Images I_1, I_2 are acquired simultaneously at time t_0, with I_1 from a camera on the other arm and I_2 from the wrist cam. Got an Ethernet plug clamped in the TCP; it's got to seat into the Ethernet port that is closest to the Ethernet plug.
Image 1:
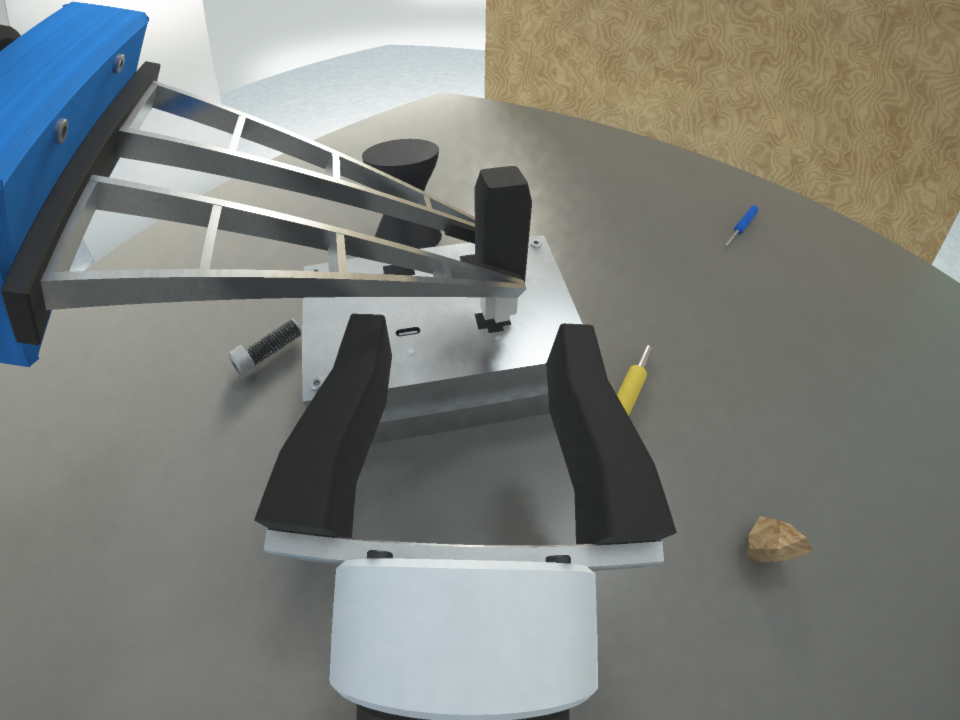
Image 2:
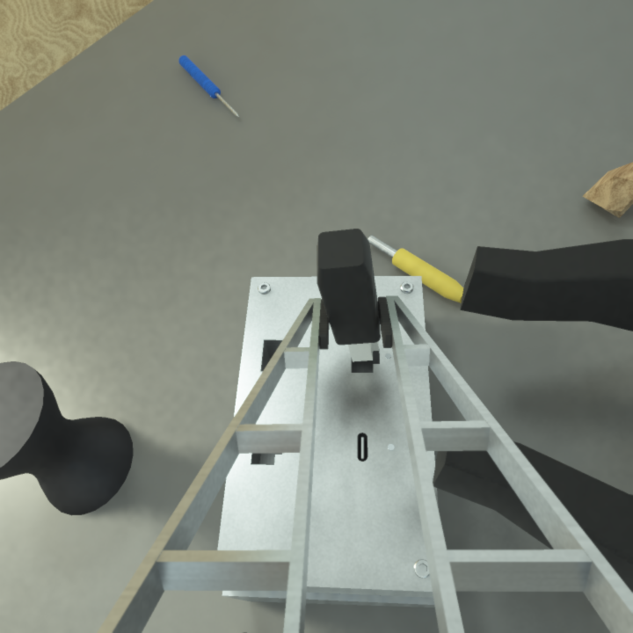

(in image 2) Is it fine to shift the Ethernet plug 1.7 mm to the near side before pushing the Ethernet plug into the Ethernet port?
No. Tilt the Ethernet plug's back end 6° right and 2° to the far side, pivoting on its leading end. Turn it 2° clockwise, as seen from its back end. Then make that move, and guide it straight in.
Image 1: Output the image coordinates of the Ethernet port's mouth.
(492, 319)
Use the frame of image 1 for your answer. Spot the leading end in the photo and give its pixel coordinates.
(498, 311)
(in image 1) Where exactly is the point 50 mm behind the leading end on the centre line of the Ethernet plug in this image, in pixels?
(502, 191)
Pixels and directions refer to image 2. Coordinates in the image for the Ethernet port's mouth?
(362, 356)
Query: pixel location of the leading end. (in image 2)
(361, 345)
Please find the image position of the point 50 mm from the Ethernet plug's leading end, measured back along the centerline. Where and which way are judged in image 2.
(342, 260)
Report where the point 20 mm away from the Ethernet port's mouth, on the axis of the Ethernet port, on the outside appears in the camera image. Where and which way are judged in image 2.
(362, 326)
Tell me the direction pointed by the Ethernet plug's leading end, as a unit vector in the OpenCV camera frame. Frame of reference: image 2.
[0.17, 0.49, 0.86]
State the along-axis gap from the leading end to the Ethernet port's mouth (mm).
4.5 mm
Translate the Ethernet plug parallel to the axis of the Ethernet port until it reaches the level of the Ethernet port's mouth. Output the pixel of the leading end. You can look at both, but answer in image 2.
(361, 351)
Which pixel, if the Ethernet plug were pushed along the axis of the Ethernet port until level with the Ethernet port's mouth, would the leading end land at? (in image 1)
(497, 318)
